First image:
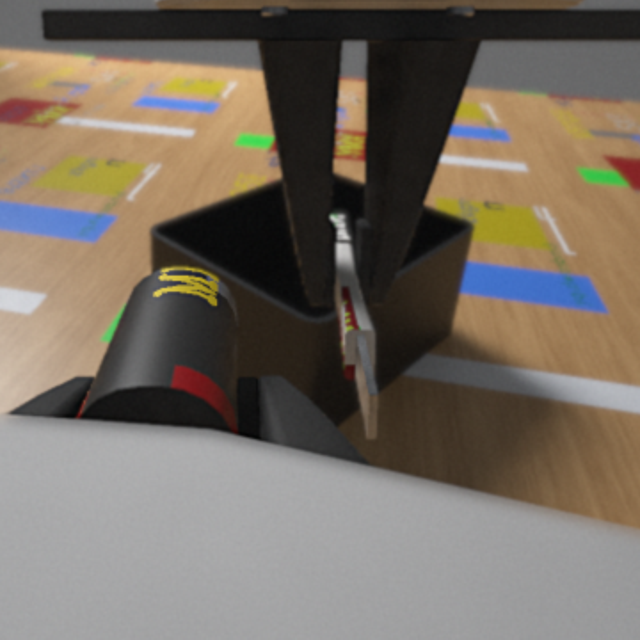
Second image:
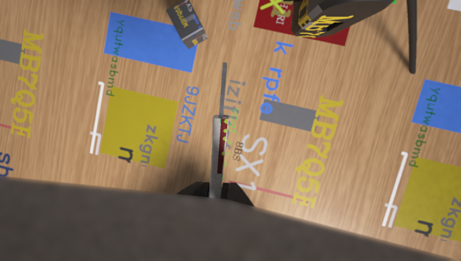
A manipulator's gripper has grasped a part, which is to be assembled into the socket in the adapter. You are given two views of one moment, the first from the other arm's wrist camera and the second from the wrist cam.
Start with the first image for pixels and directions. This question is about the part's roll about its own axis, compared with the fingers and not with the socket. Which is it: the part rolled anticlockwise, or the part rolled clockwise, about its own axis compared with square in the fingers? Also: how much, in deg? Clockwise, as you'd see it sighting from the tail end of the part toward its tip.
3 degrees clockwise

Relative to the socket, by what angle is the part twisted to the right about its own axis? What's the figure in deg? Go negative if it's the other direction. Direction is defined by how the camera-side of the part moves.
-2

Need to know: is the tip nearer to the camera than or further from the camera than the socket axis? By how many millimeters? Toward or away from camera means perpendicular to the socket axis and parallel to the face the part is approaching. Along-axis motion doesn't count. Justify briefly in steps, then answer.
The first image: tip at [372, 417], socket at [172, 398]
The second image: tip at [225, 64], socket at [330, 27]
Let g be the gap along the axis, d the offset away from the first image's camera, and s the offset to the right in the first image
s ≈ 27.8 mm
In the first image it looks 2.0 mm out along the axis: 0.54 g - 0.81 d + 0.25 s = 2.0
In the second image it looks 7.9 mm out along the axis: 0.97 g + 0.19 d - 0.11 s = 7.9
Solving: g = 8.9 mm, d = 12.1 mm
=> 12.1 mm further

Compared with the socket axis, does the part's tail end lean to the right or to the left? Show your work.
Tip at [372, 417]
50 mm back along its center line: [343, 277]
If it were straight, that would be at [327, 289]
The difference has a component of 17.2 px to the right
At about 4.43 px/mm, that's 17.2 / 4.43 = 3.9 mm
Its tail end leans asin(3.9 / 50) = 4° that way, so its tip points to the left
=> right

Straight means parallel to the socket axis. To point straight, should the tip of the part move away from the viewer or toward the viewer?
toward

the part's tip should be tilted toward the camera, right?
yes

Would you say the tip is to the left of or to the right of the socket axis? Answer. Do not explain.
right

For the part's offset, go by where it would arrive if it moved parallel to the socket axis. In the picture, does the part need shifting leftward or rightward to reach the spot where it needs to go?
It needs shifting leftward.

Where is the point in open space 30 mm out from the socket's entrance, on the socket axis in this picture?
[189, 306]

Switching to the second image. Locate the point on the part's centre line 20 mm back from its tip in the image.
[220, 123]

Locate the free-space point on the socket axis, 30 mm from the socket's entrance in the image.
[317, 134]

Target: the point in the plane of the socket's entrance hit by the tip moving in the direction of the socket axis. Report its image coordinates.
[225, 34]

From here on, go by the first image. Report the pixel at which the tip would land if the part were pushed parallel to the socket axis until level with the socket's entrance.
[386, 455]
